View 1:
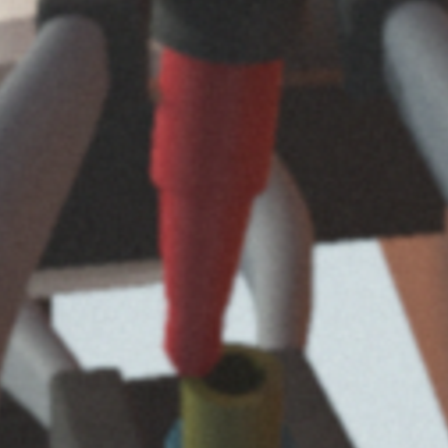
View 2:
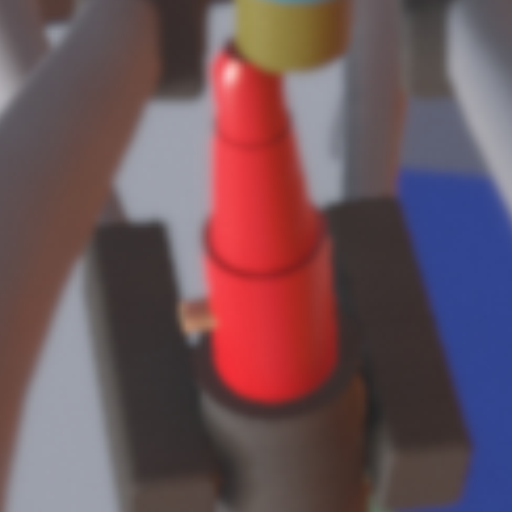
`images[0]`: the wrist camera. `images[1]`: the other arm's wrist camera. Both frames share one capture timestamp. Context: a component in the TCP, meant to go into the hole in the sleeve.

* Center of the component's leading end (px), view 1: (190, 365)
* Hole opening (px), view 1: (233, 373)
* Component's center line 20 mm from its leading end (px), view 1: (210, 172)
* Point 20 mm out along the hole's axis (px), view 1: (236, 187)
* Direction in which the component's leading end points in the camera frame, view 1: [-0.10, 0.92, 0.39]
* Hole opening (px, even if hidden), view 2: (293, 31)
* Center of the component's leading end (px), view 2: (245, 47)
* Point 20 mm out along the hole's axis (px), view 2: (286, 210)
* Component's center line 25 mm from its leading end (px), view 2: (268, 277)
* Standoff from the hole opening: 0.3 mm
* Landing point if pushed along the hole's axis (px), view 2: (245, 44)
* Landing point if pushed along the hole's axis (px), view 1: (190, 368)
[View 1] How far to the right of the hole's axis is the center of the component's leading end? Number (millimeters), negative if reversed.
-3.8
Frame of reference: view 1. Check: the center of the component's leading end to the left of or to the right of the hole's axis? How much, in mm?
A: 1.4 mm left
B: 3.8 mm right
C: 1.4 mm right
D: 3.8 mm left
D
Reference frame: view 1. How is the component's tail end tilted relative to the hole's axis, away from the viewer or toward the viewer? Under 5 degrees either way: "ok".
ok
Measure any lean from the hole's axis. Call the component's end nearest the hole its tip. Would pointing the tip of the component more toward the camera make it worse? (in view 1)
Yes
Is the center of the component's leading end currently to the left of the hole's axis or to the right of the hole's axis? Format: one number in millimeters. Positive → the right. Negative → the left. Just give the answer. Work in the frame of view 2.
-3.6
